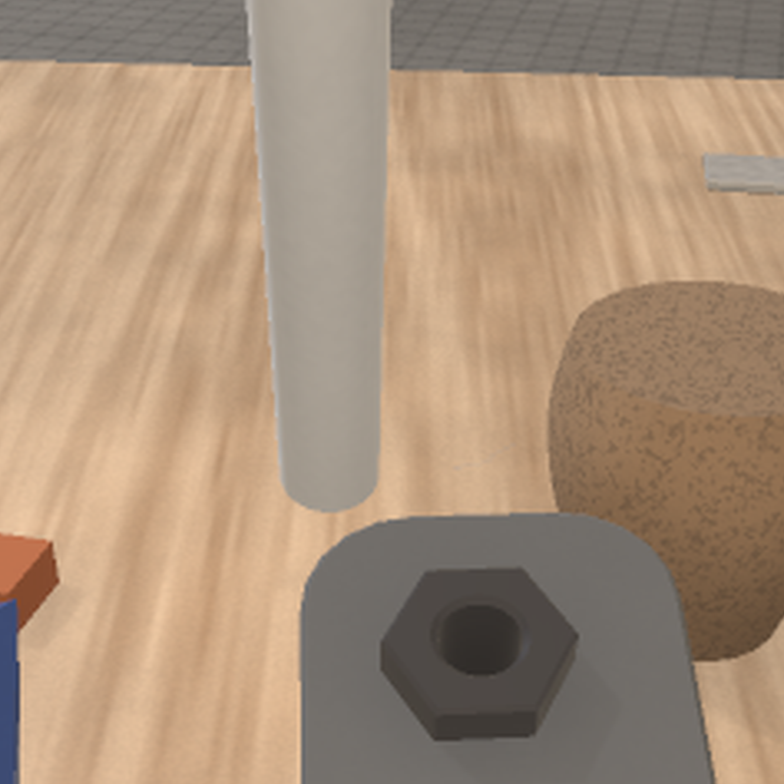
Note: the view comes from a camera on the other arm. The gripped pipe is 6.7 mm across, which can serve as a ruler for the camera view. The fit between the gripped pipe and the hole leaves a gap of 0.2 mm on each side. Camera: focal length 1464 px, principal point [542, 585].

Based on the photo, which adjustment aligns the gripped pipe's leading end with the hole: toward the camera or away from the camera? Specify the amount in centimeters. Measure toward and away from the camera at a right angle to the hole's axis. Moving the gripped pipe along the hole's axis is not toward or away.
Away, 0.18 cm
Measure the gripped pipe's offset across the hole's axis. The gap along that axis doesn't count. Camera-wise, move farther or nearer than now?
Farther
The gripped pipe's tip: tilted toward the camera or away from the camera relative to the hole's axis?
Away
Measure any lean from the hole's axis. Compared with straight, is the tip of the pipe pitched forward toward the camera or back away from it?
The tip is pitched back away from the camera.
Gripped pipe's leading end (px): [329, 472]
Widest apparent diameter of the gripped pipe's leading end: 99 px
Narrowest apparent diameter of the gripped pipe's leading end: 79 px
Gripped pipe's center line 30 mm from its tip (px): [321, 119]
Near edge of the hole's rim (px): [481, 672]
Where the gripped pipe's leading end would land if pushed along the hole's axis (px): [339, 652]
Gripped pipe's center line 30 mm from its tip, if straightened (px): [308, 99]
